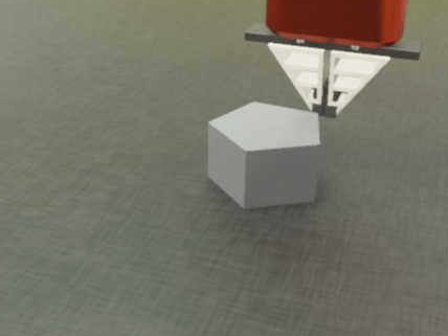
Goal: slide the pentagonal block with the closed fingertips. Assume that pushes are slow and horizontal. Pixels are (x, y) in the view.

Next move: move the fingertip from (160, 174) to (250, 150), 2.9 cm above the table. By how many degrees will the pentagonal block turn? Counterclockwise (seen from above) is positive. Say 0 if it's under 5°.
20
